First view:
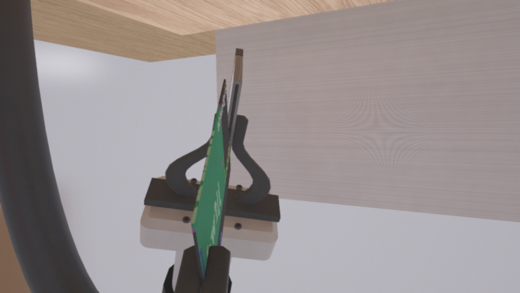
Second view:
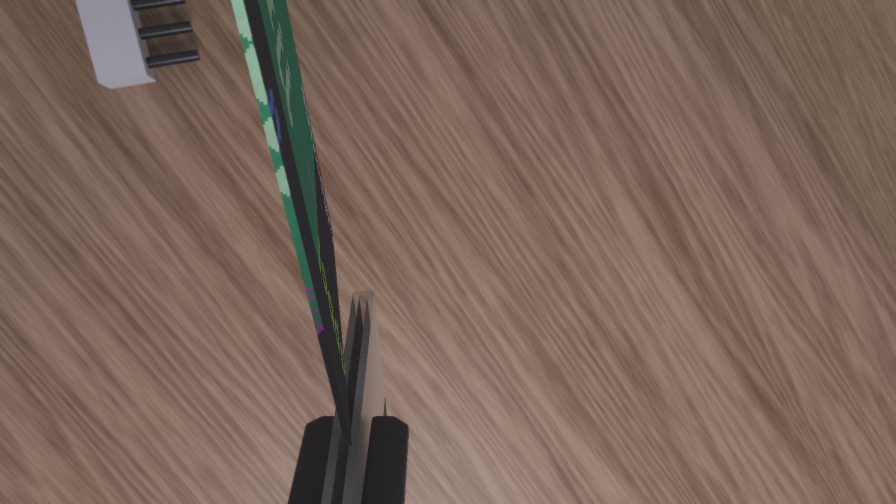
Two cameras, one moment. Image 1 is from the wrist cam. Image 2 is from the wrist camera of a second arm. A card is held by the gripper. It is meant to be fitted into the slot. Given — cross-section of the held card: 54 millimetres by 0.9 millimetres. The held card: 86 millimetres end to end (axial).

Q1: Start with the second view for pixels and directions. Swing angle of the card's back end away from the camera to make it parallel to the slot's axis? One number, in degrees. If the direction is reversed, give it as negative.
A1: 0
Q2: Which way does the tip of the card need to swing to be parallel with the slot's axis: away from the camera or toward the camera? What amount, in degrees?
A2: 0°
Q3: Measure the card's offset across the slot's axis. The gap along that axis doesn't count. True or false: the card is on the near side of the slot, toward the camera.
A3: False
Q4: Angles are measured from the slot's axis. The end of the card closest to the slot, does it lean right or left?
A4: It leans right.
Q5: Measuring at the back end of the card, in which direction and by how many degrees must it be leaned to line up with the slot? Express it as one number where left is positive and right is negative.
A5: -2°
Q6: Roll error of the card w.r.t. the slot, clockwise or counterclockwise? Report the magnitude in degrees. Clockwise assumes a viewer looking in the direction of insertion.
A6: counterclockwise, 10°
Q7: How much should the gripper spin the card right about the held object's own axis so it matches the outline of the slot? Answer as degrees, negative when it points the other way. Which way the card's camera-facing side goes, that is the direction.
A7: -10
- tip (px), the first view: [227, 127]
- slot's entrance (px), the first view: [230, 128]
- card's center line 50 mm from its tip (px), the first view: [216, 198]
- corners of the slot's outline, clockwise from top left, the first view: [235, 85], [238, 85], [225, 165], [222, 165]
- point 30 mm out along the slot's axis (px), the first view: [227, 162]
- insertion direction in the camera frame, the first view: [-0.03, -0.59, 0.81]
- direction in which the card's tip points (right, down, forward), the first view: [0.01, -0.60, 0.80]
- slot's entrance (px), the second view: [350, 396]
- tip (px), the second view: [337, 317]
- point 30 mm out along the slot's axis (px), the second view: [329, 267]
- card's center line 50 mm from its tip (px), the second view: [276, 36]
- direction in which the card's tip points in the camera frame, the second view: [0.04, 0.78, 0.62]
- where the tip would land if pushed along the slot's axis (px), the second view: [345, 362]
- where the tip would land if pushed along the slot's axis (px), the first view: [228, 115]
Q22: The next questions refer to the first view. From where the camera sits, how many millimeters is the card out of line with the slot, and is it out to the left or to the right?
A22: 1 mm, to the left
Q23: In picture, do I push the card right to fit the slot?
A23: Yes
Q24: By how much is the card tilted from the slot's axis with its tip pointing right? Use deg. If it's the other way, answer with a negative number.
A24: 2
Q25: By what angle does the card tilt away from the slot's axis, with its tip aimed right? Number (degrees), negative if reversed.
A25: 2
